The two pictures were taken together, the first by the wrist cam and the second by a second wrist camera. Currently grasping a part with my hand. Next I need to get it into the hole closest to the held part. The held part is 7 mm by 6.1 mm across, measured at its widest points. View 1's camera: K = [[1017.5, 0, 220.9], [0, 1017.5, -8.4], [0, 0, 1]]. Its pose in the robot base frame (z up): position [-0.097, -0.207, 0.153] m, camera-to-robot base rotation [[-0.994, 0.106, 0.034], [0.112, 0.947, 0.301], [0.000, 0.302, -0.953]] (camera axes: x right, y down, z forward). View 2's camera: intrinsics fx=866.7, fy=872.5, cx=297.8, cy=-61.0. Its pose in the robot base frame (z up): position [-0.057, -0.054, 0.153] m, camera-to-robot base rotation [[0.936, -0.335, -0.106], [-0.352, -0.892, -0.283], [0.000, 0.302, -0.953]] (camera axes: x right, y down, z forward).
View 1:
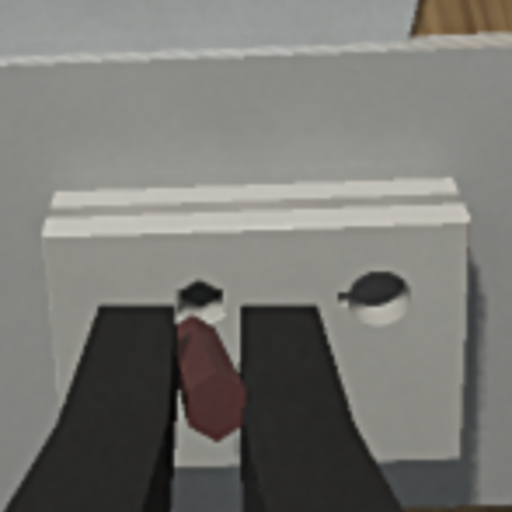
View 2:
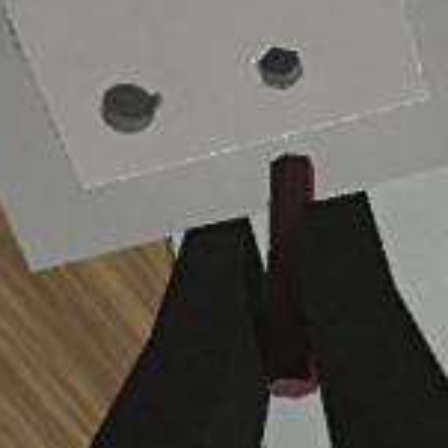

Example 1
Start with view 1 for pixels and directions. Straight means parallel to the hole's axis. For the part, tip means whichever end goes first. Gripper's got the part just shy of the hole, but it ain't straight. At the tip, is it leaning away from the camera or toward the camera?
Away
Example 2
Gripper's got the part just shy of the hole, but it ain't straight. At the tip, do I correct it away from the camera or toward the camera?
Toward
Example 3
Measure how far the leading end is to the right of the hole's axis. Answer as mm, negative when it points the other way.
-0.9
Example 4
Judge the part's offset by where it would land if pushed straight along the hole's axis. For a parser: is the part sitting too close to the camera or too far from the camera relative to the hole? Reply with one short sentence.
It is too close to the camera.
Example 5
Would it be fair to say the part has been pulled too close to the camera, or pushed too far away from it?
pulled
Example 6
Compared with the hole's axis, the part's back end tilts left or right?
Right
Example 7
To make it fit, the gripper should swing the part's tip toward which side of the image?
Right
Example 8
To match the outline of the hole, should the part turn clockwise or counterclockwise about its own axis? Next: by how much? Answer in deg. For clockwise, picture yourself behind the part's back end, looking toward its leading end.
2° counterclockwise
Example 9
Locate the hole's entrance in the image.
[199, 304]
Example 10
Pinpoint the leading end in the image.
[192, 341]
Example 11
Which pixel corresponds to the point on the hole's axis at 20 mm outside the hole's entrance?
[196, 391]
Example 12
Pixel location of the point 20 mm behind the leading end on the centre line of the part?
[205, 378]
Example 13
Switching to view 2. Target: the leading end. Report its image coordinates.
[292, 165]
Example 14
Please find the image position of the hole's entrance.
[279, 67]
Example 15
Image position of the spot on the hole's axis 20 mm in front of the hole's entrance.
[276, 127]
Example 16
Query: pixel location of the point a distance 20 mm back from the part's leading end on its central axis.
[291, 293]
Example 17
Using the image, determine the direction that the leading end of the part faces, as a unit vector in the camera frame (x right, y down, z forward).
[0.00, -0.68, 0.73]
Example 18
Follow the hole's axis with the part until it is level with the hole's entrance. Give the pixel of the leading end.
[293, 104]
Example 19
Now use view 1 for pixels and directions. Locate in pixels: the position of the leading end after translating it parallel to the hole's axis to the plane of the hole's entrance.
[195, 262]
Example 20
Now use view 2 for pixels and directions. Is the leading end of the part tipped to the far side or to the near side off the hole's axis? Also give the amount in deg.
26° to the near side
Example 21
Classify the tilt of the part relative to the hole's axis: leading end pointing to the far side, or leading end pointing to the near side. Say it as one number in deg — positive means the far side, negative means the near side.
-26
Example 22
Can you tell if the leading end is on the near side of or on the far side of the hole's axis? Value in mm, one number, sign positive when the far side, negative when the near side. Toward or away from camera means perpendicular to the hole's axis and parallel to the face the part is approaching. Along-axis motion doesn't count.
7.0
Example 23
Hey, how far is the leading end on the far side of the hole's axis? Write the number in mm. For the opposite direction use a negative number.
7.0
